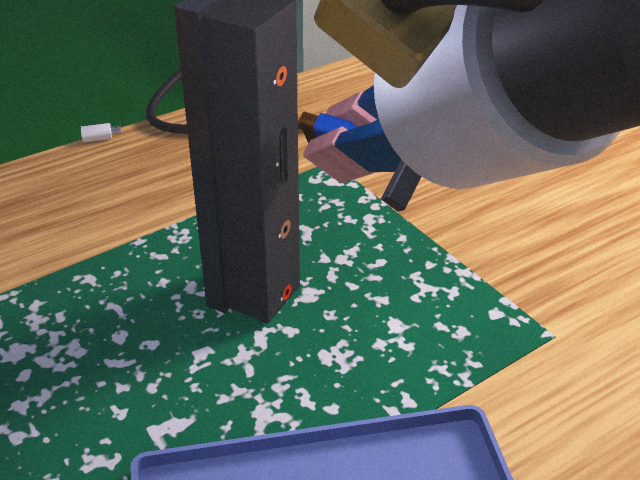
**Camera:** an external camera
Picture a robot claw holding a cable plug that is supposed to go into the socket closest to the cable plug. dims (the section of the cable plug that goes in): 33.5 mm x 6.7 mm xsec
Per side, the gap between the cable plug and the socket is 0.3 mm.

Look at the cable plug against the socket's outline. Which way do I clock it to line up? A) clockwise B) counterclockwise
A

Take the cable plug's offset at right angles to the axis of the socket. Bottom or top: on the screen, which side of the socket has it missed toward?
top

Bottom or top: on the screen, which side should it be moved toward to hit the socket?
bottom

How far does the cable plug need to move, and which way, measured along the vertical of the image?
15.2 mm toward the bottom

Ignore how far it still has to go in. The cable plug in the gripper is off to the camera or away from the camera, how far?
To the camera, 2.4 mm.

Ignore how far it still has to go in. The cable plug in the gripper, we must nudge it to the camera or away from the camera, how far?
Away from the camera, 2.4 mm.

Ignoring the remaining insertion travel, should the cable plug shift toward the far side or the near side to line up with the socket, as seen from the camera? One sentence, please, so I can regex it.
It should shift toward the far side.
